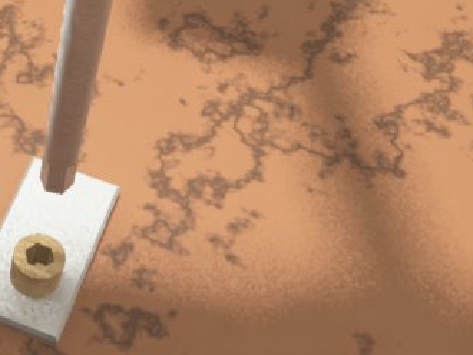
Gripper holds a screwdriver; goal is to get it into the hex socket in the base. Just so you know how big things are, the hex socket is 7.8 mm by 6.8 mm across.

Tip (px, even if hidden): [56, 182]
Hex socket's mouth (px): [39, 255]
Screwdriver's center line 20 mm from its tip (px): [67, 122]
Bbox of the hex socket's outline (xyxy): [25, 243, 53, 268]
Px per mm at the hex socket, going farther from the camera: 3.4
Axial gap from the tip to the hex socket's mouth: 30.1 mm
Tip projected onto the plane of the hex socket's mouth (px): [39, 255]
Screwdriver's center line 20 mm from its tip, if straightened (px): [70, 119]

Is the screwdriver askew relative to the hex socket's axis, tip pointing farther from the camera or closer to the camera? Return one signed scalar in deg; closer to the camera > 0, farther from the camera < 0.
-3

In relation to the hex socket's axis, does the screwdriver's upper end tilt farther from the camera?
No

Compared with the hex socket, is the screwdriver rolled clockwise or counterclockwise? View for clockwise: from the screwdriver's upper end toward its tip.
Counterclockwise

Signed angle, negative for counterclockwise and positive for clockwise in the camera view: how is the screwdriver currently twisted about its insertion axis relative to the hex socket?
-9°
